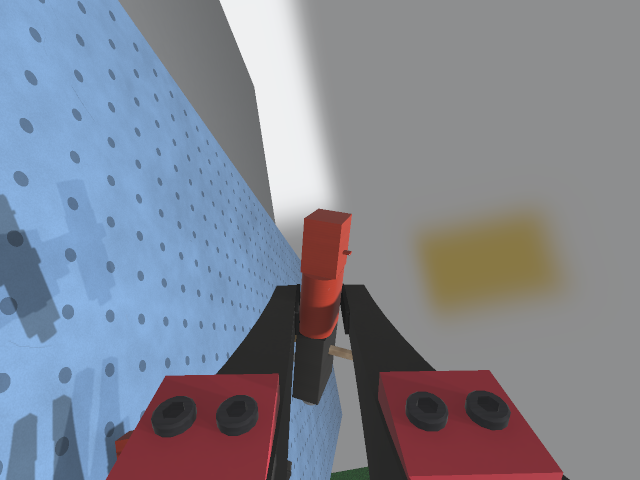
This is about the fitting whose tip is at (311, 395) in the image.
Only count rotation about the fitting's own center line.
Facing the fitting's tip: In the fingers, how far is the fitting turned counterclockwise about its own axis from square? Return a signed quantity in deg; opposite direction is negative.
+19

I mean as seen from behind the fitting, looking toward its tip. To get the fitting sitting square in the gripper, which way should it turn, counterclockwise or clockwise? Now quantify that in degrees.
19° counterclockwise
